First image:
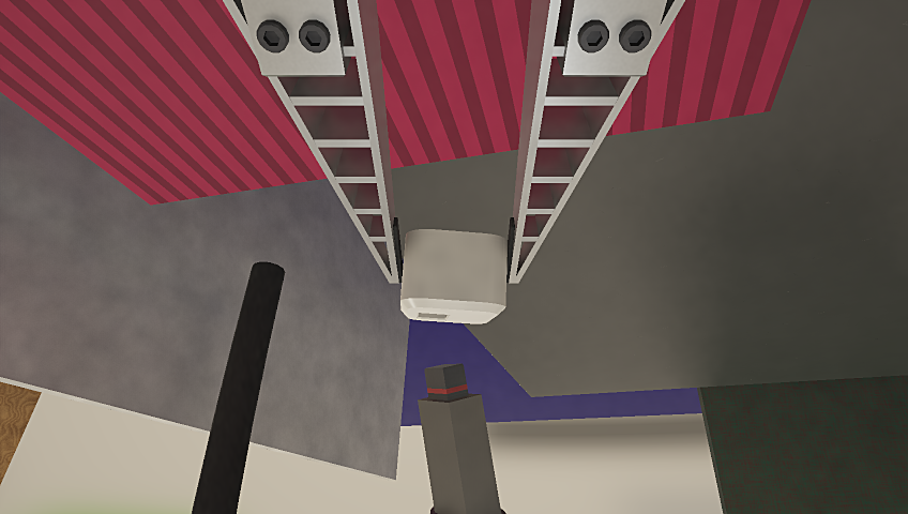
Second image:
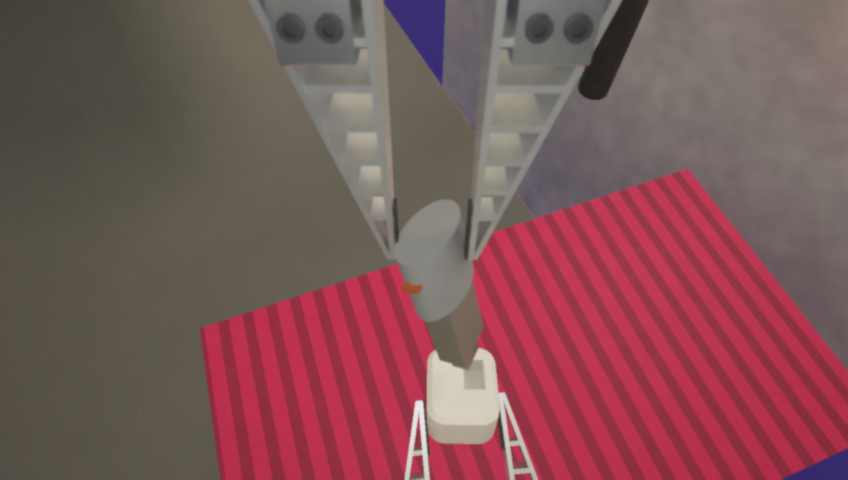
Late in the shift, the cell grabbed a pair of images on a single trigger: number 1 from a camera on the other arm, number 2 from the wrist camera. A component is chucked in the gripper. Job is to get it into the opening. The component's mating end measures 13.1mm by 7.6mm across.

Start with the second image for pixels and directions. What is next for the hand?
Tilt the component's rear end 14° right and 3° to the near side, pivoting on its tip. Roll it 25° counterclockwise, as seen from its rear end. Move the component 4.3 mm right and 1.2 mm to the far side. Then slide it straight in.
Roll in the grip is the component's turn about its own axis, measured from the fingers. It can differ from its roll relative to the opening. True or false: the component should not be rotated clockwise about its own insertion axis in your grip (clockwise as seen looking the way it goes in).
True
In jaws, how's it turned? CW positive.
+25°
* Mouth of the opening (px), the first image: (432, 316)
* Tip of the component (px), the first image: (443, 365)
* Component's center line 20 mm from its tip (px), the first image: (453, 428)
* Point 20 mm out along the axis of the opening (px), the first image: (428, 378)
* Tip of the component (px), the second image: (466, 356)
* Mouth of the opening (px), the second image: (473, 373)
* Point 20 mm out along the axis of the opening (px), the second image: (477, 350)
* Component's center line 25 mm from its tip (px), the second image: (455, 321)
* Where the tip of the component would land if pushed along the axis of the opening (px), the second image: (464, 374)
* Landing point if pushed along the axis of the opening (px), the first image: (446, 317)
